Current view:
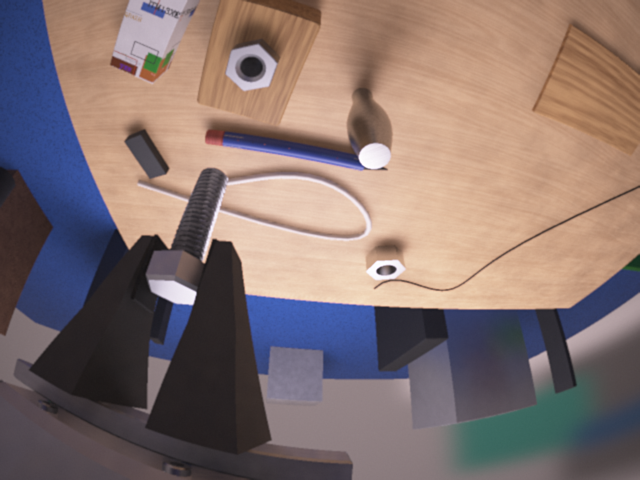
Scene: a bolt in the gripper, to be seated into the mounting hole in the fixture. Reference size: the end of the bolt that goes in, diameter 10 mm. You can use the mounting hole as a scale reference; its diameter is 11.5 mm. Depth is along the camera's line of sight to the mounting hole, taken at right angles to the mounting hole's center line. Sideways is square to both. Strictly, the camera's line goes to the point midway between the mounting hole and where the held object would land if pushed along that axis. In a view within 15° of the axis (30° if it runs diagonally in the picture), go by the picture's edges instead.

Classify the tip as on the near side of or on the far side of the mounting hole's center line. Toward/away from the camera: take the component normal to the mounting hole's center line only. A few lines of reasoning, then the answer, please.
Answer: Tip at (214, 177), mounting hole at (250, 68)
Gap along the axis ≈ 69.4 mm
Pushed straight in, it lands at (253, 88)
Its miss has a component of 17.2 px to the far side
Scale that way ≈ 1.81 px/mm
Offset = 17.2 / 1.81 = 9.5 mm
Answer: Far side

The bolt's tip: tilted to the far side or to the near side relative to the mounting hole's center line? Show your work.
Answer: If it were straight, the bolt would be seen about 45° from end-on
It's seen about 48° from end-on
Its rear end leans 48 - 45 = 3° to the far side, so its tip points to the near side
Answer: Near side

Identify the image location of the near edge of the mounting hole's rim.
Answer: (255, 58)

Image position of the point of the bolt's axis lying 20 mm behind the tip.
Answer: (195, 226)

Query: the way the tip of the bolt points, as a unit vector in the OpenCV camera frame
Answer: [0.05, -0.82, 0.57]

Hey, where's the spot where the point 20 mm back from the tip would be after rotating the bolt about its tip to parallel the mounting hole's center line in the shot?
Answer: (197, 224)
